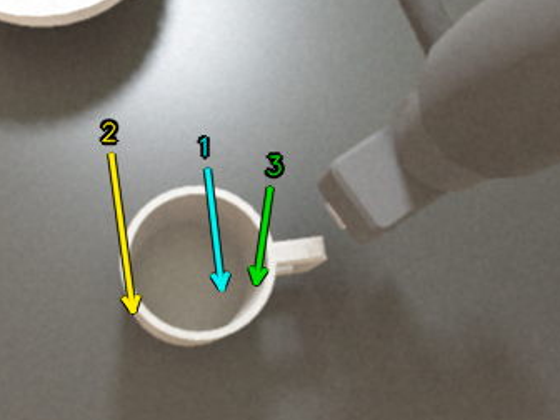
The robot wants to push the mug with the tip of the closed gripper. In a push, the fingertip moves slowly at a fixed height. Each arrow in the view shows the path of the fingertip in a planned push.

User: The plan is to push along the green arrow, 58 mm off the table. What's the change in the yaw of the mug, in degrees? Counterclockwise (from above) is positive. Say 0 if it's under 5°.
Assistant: -30
